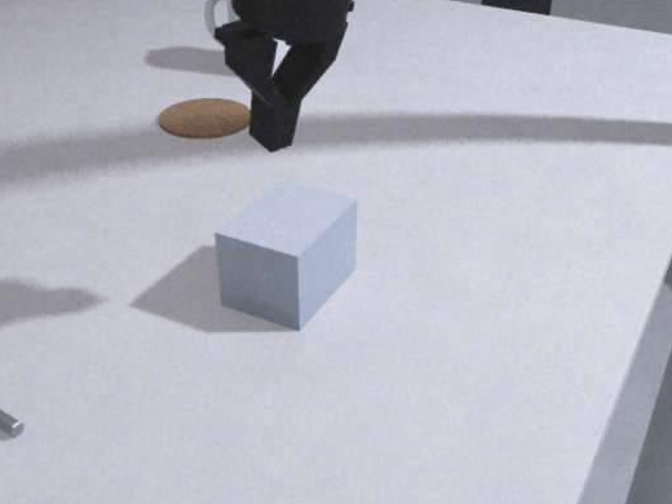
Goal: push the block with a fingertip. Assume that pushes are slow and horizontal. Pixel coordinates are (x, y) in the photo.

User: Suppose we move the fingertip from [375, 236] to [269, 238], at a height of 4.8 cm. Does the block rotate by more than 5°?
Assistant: Yes
